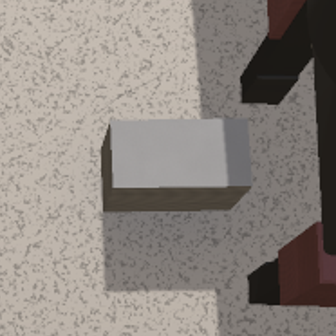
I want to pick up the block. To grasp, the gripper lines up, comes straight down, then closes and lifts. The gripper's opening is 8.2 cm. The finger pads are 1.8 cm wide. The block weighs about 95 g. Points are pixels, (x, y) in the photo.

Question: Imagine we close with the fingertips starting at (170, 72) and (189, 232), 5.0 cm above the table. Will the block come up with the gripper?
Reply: No
